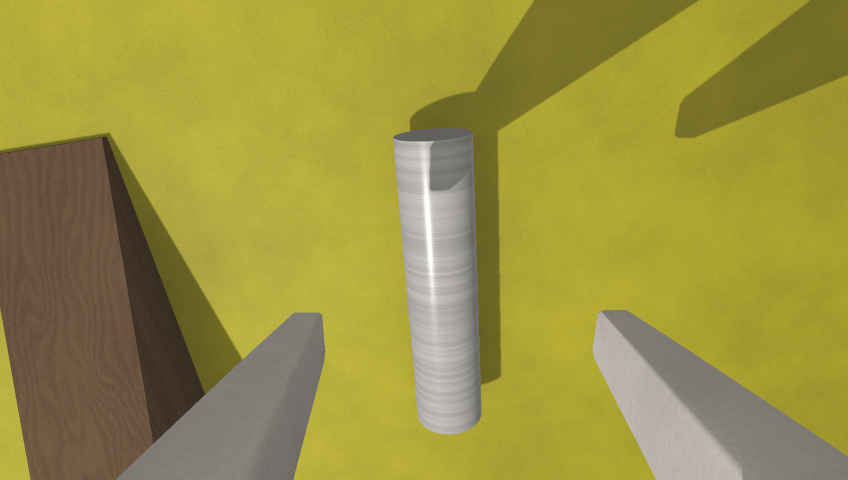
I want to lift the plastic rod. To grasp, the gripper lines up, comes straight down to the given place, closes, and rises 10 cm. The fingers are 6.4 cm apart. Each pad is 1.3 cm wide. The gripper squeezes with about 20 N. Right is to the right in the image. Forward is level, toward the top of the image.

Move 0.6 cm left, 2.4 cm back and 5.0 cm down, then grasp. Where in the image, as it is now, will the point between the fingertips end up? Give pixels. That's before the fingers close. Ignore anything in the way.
(428, 316)

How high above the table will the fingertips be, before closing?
3.2 cm

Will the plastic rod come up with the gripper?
No.
